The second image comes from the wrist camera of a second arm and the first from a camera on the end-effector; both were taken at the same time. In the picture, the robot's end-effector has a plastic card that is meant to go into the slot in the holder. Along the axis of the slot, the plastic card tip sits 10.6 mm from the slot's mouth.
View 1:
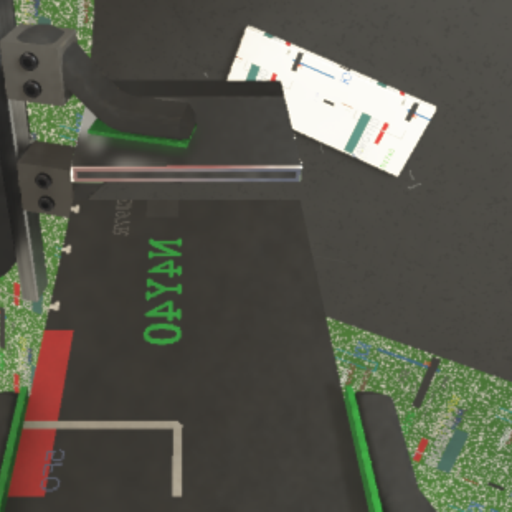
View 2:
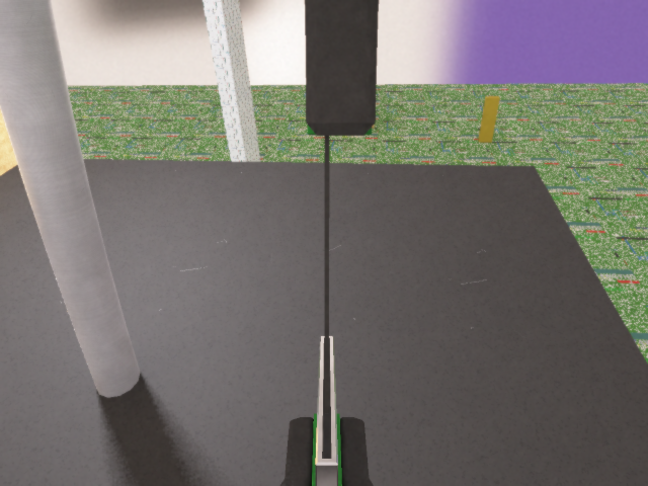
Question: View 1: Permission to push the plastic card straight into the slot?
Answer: Yes. It's lined up and straight, so slide it straight in.
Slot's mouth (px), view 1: (186, 175)
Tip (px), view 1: (186, 200)
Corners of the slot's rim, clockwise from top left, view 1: (77, 171), (295, 171), (294, 178), (78, 178)
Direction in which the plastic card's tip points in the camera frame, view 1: [0.00, -0.51, 0.86]
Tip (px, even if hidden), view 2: (326, 349)
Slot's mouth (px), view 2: (326, 385)
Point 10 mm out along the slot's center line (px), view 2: (326, 351)
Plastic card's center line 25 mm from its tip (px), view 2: (326, 259)
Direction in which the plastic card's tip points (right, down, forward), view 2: [0.00, 0.96, 0.26]
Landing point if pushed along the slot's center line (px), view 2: (326, 385)
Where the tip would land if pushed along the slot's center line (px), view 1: (186, 175)
